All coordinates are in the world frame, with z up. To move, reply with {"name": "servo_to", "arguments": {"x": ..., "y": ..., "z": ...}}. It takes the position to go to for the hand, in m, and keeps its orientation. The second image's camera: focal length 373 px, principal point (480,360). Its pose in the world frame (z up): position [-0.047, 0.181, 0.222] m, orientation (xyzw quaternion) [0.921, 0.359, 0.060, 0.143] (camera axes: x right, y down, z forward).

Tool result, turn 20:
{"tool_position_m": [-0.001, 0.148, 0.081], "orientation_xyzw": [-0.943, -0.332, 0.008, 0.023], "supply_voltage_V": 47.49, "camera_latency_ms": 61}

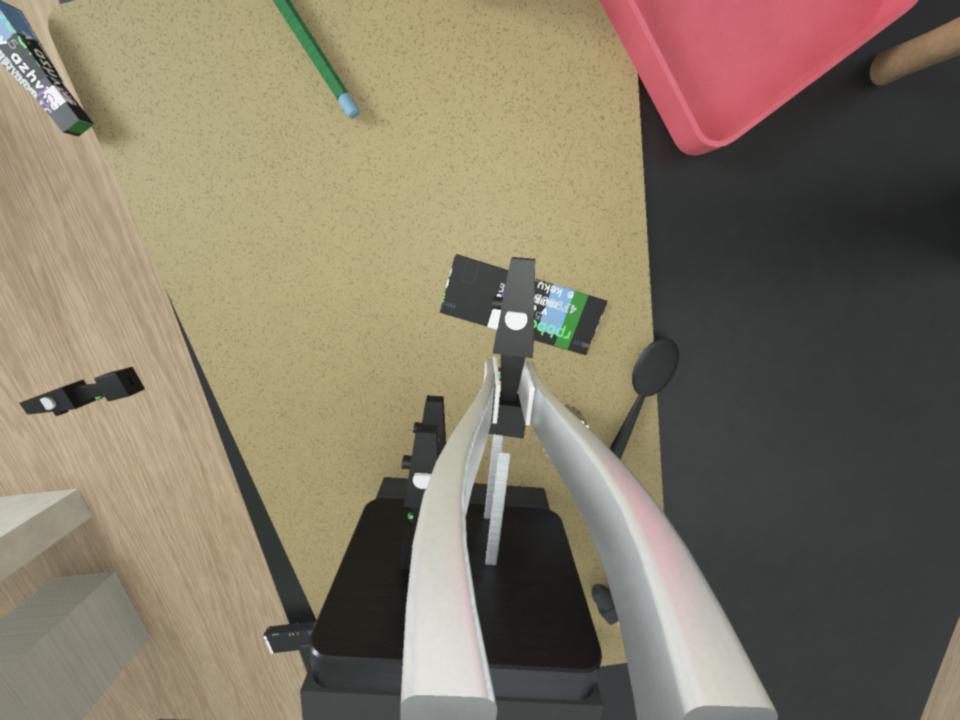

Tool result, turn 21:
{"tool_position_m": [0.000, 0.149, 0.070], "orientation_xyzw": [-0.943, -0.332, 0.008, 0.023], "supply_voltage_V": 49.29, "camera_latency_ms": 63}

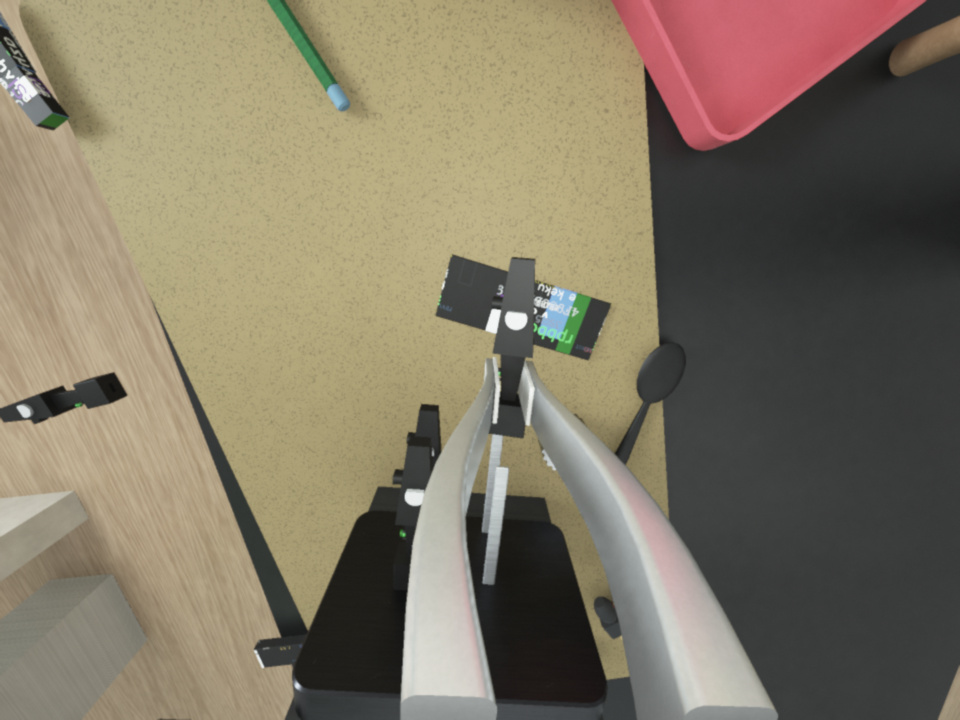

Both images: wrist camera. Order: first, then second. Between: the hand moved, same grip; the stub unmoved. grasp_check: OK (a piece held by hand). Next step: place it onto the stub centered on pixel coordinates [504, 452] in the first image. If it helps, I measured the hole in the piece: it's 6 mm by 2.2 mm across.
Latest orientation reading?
[-0.943, -0.332, 0.008, 0.023]
